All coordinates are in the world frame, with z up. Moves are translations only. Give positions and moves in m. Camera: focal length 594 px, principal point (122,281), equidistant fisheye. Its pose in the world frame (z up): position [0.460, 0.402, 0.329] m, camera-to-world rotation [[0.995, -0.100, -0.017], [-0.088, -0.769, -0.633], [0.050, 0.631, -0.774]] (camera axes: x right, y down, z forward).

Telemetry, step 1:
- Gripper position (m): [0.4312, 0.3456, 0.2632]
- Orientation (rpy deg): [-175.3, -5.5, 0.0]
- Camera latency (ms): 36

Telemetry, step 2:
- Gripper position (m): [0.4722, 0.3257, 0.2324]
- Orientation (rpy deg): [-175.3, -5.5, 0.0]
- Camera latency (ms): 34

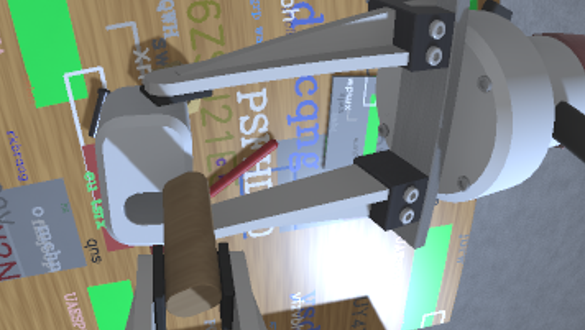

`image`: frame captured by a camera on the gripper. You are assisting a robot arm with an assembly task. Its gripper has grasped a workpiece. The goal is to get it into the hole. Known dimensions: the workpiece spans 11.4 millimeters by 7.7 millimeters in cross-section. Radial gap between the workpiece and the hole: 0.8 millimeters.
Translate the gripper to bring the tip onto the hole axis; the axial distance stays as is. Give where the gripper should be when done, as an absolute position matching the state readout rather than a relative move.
[0.4633, 0.3196, 0.2315]

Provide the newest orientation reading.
[-175.3, -5.5, 0.0]
